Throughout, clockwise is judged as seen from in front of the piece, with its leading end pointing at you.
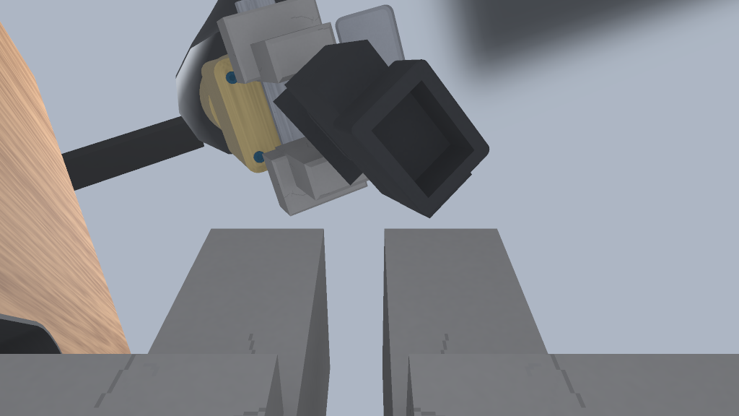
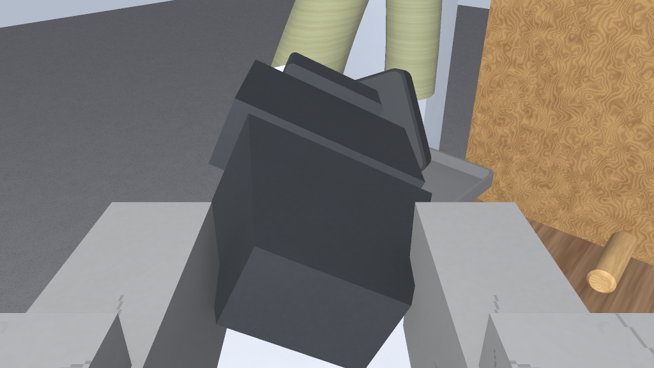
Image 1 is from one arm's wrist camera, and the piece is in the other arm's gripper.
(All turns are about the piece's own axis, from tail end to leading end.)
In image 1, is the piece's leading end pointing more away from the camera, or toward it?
toward
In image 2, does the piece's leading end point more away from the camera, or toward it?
away
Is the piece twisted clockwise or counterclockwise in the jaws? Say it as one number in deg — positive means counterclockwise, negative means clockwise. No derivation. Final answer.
25
